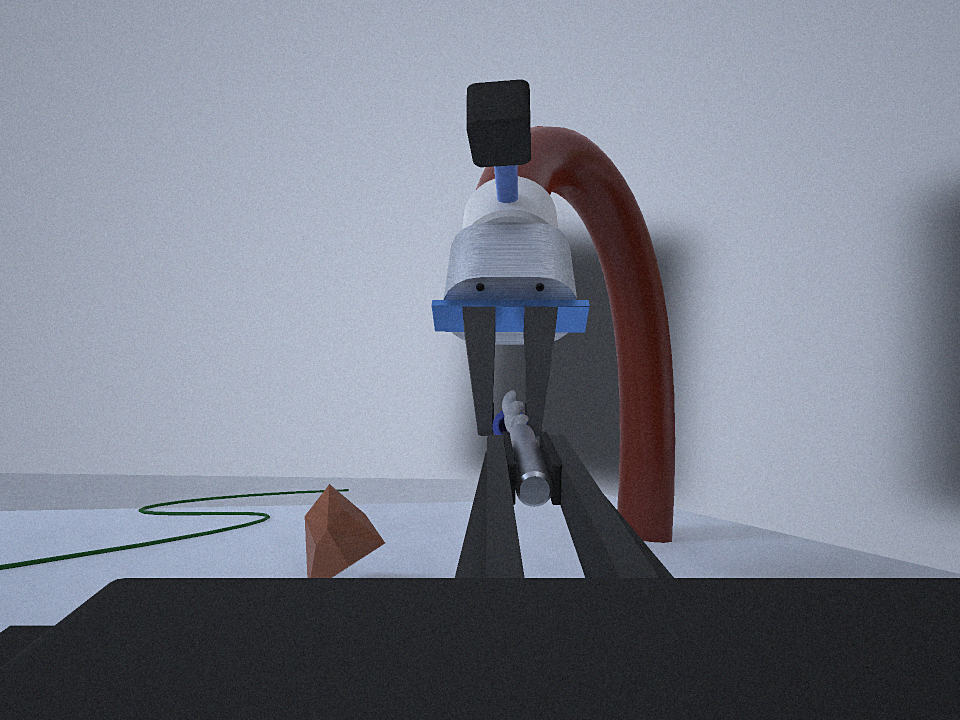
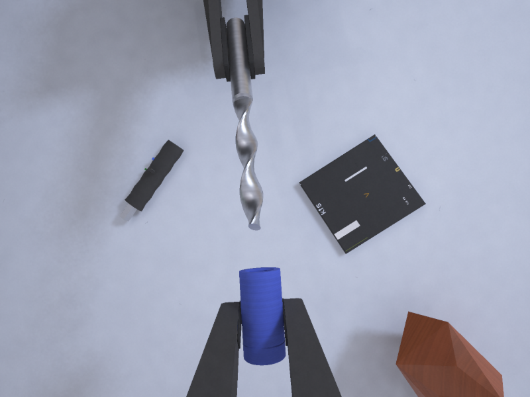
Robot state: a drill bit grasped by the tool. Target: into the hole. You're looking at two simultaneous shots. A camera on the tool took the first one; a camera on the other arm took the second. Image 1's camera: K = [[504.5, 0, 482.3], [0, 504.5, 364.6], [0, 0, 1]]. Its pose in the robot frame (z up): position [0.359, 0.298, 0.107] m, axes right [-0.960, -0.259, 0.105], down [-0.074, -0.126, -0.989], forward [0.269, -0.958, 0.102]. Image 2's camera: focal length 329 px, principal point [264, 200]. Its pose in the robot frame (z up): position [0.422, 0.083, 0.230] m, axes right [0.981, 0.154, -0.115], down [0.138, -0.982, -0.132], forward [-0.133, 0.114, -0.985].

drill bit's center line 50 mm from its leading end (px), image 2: [243, 111]
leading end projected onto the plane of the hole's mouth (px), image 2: [257, 273]

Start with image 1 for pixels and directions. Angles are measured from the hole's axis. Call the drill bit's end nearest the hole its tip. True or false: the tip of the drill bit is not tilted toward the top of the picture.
False

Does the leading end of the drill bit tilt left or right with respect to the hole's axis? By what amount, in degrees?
left, 2°

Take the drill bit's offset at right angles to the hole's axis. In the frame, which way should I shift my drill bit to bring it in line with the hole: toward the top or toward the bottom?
bottom

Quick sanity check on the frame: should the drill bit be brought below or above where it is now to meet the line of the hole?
Below
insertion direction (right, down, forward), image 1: [0.05, 0.16, 0.99]
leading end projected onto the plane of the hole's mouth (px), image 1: [510, 403]
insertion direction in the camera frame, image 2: [0.06, 0.99, -0.09]
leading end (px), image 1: [511, 399]
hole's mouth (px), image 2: [259, 269]
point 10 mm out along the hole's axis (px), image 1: [509, 425]
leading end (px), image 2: [254, 227]
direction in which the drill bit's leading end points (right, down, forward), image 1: [0.00, -0.14, 0.99]
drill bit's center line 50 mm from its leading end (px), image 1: [519, 431]
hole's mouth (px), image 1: [509, 426]
